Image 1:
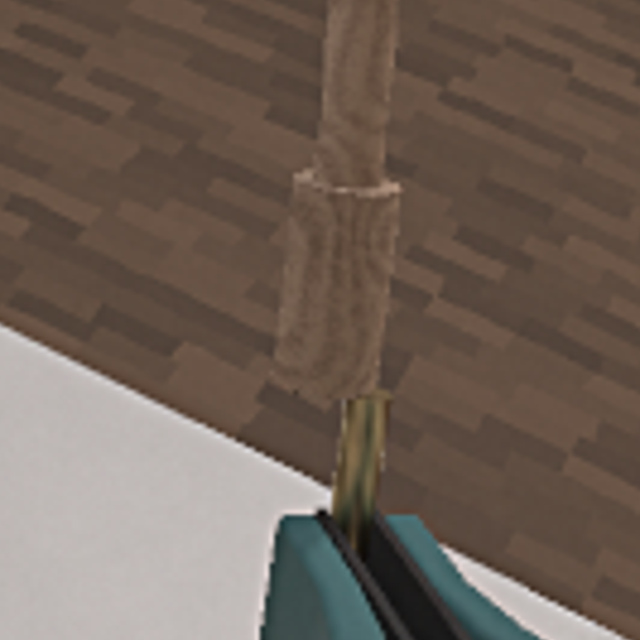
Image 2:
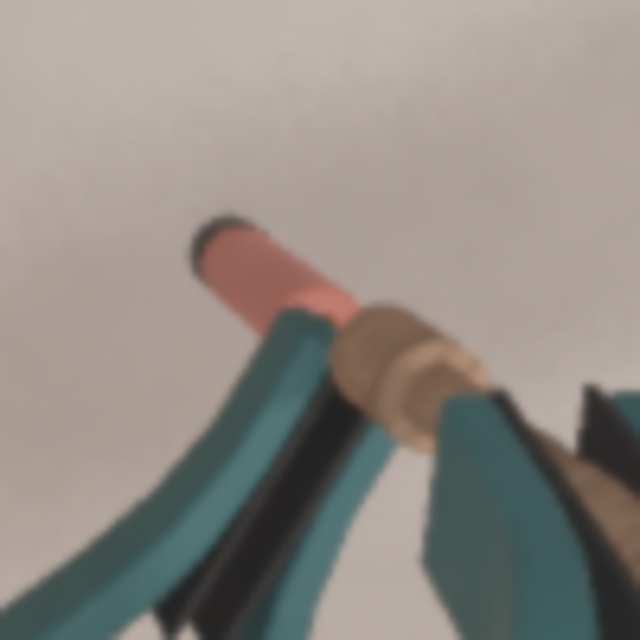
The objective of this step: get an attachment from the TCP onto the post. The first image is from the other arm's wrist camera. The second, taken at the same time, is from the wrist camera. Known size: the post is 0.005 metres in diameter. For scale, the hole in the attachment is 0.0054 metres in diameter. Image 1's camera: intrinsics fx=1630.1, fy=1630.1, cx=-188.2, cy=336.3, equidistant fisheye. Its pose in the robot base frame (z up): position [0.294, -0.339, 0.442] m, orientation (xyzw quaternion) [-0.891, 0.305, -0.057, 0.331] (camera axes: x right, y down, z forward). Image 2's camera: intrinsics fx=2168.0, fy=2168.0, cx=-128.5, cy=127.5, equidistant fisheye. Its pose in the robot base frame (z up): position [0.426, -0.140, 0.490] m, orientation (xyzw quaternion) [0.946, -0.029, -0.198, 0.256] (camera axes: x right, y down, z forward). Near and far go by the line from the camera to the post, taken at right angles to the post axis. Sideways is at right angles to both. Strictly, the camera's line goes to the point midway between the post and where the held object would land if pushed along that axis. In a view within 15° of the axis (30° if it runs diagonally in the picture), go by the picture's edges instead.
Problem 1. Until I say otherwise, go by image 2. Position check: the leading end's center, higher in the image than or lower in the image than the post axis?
Higher
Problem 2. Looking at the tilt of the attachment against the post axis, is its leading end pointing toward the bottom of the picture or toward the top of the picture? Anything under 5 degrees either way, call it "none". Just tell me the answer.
none
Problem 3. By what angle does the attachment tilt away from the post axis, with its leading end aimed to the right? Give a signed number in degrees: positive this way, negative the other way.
0
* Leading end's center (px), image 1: [324, 382]
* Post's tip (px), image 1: [369, 393]
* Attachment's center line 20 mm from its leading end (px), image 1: [345, 203]
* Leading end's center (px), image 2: [381, 354]
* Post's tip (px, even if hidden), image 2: [399, 396]
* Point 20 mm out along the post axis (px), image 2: [450, 439]
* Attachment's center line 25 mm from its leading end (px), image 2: [444, 404]
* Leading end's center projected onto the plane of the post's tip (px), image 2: [380, 354]
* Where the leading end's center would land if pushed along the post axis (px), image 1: [323, 383]
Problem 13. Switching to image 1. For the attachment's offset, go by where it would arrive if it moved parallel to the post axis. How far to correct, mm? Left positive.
-5.2 mm
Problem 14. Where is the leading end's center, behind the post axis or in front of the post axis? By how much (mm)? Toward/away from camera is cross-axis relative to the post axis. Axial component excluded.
1.3 mm behind
